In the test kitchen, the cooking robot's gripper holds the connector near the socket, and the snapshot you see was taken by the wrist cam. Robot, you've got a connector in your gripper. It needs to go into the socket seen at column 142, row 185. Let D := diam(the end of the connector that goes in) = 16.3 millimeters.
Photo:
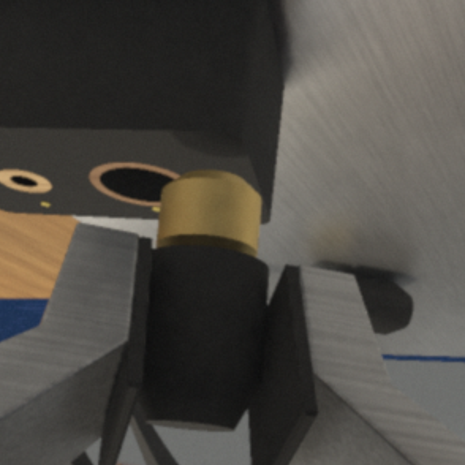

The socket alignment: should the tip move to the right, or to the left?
left

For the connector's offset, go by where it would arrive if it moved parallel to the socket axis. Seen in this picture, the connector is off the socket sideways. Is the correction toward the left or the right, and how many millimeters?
Toward the left, 12 mm

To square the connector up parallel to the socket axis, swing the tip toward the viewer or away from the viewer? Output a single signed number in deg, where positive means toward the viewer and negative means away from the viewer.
0

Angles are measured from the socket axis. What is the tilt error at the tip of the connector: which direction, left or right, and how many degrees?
Left, 2°

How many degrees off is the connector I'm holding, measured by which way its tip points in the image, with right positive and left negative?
-2°

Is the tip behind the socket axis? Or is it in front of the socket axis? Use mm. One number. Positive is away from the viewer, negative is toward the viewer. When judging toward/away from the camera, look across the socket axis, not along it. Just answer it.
-23

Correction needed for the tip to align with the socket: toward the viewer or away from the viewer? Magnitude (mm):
23 mm away

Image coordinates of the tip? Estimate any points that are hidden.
[212, 183]

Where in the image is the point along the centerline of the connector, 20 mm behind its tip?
[201, 302]

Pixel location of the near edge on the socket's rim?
[143, 168]

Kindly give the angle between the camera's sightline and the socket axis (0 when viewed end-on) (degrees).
68

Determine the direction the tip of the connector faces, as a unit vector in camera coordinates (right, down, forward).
[0.09, -0.94, 0.33]

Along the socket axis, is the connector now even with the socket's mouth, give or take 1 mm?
no

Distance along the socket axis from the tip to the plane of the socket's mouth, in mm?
7 mm

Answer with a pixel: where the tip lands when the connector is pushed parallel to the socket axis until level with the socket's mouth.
[218, 144]
